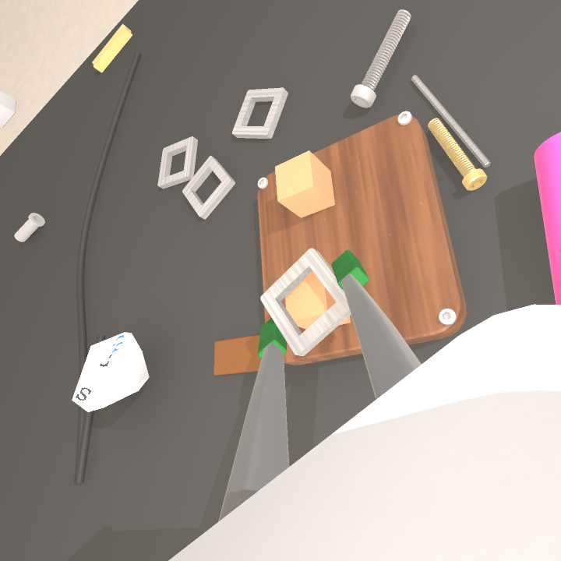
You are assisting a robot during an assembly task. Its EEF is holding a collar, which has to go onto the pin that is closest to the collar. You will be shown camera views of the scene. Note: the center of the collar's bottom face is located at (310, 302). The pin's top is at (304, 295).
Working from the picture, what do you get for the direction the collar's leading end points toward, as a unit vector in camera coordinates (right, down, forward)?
[0.54, 0.23, 0.81]

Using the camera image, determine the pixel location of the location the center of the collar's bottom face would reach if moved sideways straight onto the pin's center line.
(301, 294)

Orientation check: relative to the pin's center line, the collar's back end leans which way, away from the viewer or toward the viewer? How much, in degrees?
2° toward

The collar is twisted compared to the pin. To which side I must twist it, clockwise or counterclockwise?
Clockwise

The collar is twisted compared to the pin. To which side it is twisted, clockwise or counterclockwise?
Counterclockwise

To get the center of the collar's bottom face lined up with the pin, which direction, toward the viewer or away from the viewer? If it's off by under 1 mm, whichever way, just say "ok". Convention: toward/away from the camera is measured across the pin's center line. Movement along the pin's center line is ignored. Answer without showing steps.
away

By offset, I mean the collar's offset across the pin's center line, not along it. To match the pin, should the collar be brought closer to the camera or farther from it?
Farther

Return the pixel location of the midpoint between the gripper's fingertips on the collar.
(308, 294)

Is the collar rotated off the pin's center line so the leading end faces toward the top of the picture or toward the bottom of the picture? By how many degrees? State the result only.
1° up

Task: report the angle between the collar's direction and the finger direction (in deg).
46

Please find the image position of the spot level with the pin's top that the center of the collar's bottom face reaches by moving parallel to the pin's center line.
(312, 303)

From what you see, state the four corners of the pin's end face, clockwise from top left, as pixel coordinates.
(283, 280), (322, 268), (327, 312), (287, 322)

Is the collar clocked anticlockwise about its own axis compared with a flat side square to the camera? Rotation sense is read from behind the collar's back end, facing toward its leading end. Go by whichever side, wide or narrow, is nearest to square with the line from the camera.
no

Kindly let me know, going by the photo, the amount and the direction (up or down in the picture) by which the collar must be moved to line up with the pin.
Up, 1.8 mm

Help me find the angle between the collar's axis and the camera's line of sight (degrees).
32

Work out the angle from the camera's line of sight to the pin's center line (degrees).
34
